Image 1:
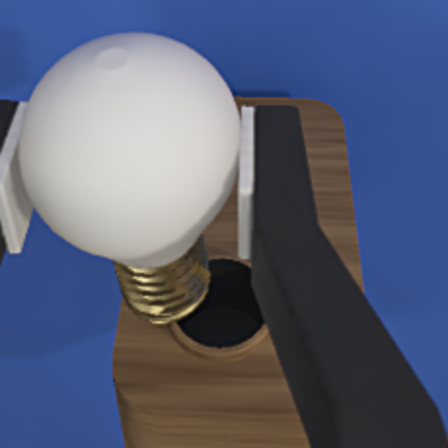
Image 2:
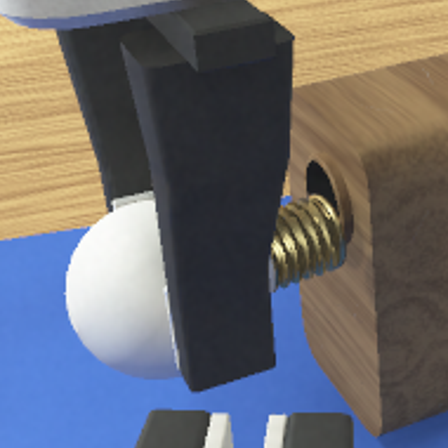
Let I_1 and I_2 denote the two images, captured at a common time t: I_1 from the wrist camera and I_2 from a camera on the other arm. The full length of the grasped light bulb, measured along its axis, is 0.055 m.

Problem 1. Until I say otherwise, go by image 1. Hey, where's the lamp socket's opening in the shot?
[221, 301]
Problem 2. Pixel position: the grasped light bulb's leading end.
[166, 284]
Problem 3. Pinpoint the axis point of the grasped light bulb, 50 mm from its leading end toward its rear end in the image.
[119, 86]
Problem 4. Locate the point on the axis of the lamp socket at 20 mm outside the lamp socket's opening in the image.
[219, 234]
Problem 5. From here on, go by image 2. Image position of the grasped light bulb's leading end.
[328, 230]
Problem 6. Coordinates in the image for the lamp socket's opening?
[322, 201]
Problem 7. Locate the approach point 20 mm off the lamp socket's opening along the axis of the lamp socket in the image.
[236, 224]
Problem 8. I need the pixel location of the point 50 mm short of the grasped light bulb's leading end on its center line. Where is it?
[100, 309]
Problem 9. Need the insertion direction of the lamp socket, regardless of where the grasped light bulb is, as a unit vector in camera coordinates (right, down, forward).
[0.89, -0.26, 0.38]
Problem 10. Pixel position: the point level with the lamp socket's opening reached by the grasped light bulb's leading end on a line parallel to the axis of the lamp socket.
[342, 226]
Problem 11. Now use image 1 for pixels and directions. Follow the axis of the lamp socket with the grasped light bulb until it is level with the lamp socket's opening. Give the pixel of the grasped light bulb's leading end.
[167, 294]
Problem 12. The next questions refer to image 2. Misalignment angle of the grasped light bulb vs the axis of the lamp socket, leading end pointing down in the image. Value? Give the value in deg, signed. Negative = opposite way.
-3.2
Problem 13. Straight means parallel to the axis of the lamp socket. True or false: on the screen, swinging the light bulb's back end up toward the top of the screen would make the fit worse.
False
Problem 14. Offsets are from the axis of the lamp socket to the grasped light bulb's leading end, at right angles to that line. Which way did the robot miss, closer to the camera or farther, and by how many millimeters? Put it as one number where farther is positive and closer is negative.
-8.2 mm
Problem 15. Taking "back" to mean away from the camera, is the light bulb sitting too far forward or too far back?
too far forward
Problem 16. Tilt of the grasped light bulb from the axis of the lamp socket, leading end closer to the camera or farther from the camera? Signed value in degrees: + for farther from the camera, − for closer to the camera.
4.5
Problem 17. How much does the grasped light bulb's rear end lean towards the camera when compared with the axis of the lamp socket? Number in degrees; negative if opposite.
4.5
